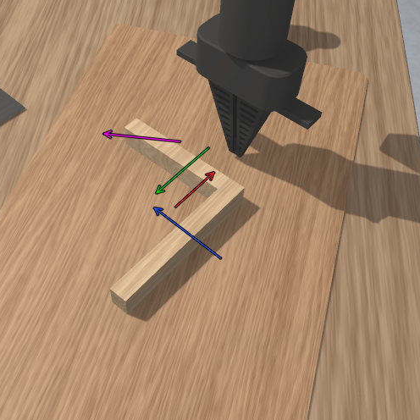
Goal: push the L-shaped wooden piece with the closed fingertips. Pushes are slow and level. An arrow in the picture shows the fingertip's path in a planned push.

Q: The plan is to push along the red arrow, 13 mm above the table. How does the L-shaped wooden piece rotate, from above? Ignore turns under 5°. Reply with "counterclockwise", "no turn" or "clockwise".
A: no turn
